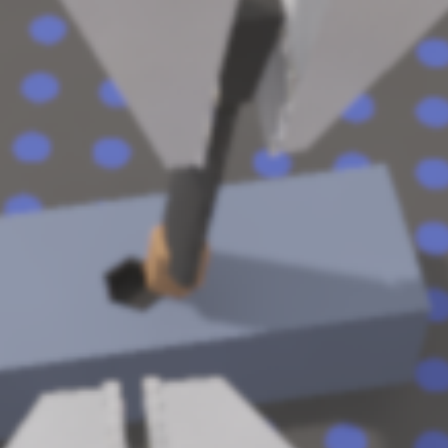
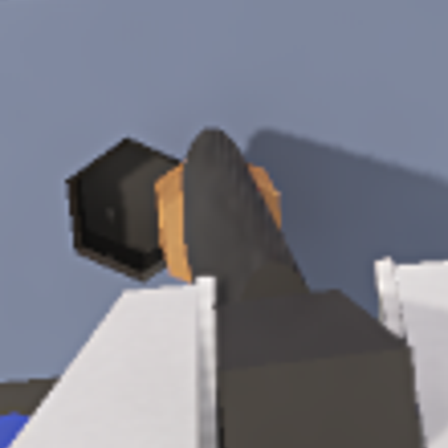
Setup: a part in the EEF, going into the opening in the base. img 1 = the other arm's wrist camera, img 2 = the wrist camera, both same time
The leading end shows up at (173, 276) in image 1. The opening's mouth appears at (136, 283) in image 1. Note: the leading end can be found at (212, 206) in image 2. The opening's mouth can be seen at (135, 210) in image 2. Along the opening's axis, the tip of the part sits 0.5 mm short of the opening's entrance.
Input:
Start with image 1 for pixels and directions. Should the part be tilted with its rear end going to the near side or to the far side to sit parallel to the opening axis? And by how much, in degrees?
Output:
1 degree to the near side
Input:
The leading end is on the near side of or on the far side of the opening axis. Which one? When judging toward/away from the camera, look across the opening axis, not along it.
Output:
Far side
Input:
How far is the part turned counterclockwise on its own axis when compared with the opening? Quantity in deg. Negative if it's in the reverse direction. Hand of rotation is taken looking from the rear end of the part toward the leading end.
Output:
0
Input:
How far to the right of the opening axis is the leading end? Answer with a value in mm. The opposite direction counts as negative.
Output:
5.4
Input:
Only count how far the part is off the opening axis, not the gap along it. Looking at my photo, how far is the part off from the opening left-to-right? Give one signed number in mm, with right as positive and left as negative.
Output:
+5.4 mm
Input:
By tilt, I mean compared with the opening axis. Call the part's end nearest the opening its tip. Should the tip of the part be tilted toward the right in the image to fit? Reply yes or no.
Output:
yes
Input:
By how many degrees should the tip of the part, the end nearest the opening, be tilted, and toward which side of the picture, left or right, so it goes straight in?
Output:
6° to the right
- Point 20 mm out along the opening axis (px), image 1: (140, 197)
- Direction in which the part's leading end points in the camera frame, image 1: [-0.07, 0.52, 0.85]
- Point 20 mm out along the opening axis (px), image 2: (121, 286)
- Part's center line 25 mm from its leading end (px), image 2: (249, 298)
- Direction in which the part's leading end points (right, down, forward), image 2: [-0.07, -0.31, 0.95]
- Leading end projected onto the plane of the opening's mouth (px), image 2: (212, 204)
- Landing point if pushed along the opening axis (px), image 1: (173, 278)
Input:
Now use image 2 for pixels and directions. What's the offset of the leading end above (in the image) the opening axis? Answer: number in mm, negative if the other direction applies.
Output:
0.5
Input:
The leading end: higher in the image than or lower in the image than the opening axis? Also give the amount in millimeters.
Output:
0.5 mm higher
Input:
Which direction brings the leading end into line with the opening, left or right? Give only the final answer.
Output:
Left
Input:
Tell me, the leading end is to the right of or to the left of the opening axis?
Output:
Right
